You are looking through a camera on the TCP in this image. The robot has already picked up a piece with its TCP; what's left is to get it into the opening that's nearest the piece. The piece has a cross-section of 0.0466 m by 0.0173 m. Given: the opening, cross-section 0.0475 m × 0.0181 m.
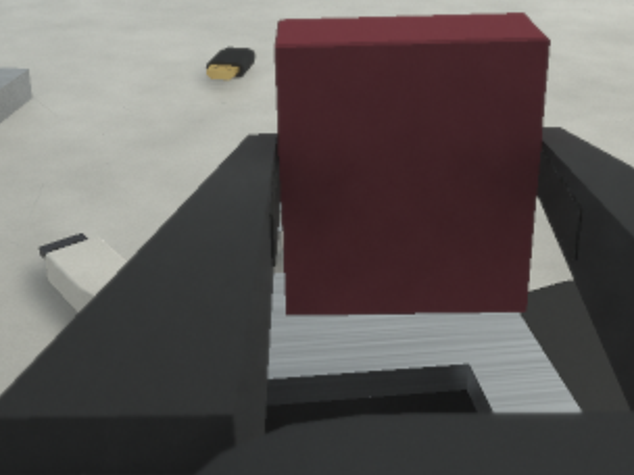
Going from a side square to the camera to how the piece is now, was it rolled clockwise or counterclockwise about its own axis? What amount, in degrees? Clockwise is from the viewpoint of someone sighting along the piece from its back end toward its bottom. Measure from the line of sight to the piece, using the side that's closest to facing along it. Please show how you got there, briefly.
Across its bottom, its midline runs from [289, 292] to [513, 288]
Square to the camera, that would run from [290, 285] to [515, 295]
So it's rolled about 6° counterclockwise
Answer: counterclockwise, 6°
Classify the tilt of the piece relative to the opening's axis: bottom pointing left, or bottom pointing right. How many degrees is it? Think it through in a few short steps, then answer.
Bottom at [401, 290]
50 mm back along its center line: [405, 57]
If it were straight, that would be at [415, 56]
The difference has a component of 10.1 px left
At about 5.56 px/mm, that's 10.1 / 5.56 = 1.8 mm
Its back end leans asin(1.8 / 50) = 2° that way, so its bottom points right
Answer: right, 2°
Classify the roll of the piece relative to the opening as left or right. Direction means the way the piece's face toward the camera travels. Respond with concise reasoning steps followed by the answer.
Across its bottom, its midline runs from [289, 292] to [513, 288]
Matched to the opening, that would run from [290, 301] to [508, 280]
So it's rolled about 8° left
Answer: left
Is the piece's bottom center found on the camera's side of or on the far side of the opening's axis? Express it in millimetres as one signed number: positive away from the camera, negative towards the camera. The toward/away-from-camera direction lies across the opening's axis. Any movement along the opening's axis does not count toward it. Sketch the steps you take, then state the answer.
Bottom at [401, 290], opening at [372, 400]
Gap along the axis ≈ 22.0 mm
Pushed straight in, it lands at [395, 377]
Its miss has a component of 24.9 px away from the camera
Scale that way ≈ 3.18 px/mm
Offset = 24.9 / 3.18 = 7.8 mm
Answer: 7.8
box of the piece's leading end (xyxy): [288, 267, 523, 316]
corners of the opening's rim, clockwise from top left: [254, 380], [469, 363], [498, 421], [261, 442]
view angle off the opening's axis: 49°
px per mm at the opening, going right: 4.9
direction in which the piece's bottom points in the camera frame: [0.03, 0.92, 0.38]
